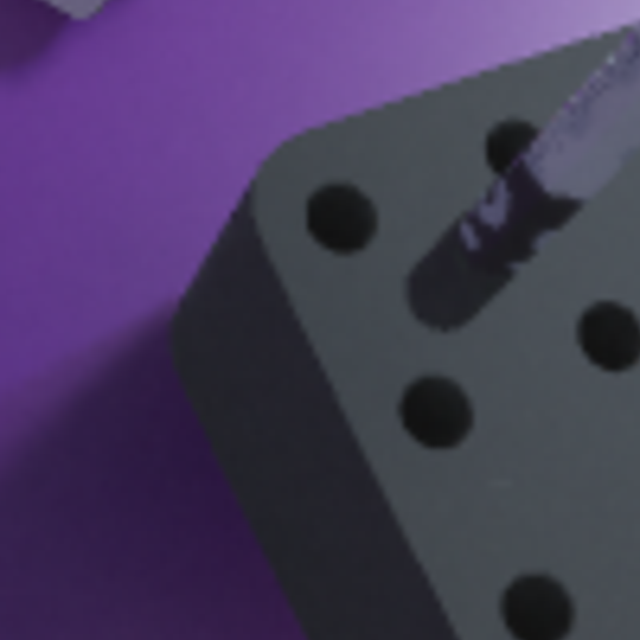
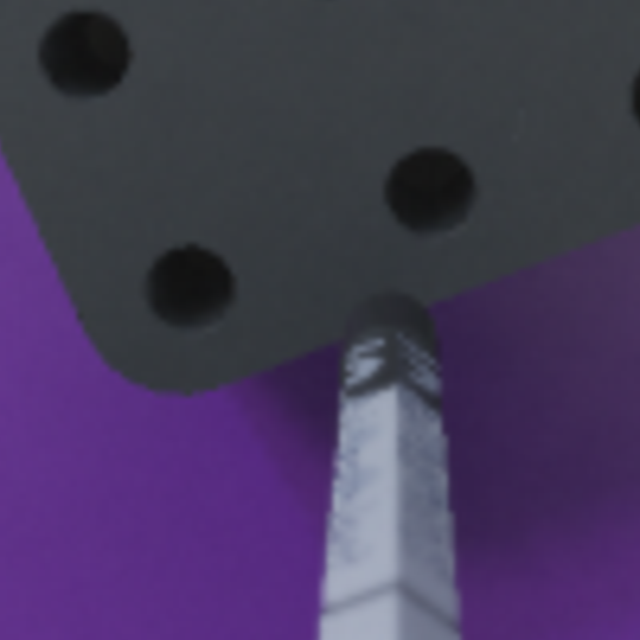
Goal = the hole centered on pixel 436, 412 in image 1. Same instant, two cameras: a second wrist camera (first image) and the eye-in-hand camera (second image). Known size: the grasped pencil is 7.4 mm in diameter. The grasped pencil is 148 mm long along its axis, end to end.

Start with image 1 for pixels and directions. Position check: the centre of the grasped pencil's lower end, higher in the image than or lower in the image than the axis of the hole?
Higher
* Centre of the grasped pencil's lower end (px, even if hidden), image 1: (437, 298)
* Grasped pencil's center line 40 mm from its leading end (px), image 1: (603, 125)
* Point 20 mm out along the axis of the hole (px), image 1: (499, 350)
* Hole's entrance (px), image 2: (431, 193)
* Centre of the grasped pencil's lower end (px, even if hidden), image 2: (390, 334)
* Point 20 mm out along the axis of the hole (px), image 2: (435, 230)
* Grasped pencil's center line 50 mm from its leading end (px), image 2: (388, 518)
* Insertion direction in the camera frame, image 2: [0.04, -0.42, 0.91]
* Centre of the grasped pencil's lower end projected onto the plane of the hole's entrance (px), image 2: (391, 276)
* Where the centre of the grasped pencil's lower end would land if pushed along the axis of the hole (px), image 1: (365, 379)
